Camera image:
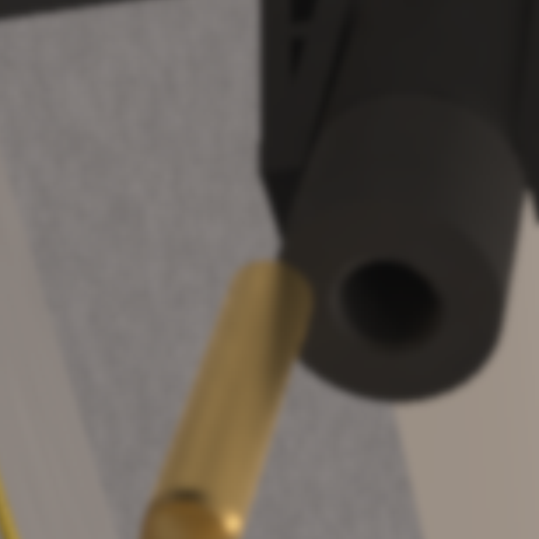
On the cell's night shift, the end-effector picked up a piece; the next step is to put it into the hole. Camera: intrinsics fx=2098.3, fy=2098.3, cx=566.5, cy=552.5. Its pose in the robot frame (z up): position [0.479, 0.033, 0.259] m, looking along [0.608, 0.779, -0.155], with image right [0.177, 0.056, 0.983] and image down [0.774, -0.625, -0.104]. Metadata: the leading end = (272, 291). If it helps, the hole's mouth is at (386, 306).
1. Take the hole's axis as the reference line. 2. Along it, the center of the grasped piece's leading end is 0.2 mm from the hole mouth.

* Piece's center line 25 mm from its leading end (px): (202, 496)
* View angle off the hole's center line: 33°
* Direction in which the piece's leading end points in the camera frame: [0.07, -0.63, 0.78]
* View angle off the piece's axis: 34°
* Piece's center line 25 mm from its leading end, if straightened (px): (202, 496)
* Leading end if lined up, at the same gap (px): (386, 307)
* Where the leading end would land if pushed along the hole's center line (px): (272, 290)

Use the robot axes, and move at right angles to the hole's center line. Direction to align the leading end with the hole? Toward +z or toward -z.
+z

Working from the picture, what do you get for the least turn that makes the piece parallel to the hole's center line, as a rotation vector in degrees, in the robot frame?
[0, 0, 0]

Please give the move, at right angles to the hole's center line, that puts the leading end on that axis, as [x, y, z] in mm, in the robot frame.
[2.5, -0.1, 8.2]
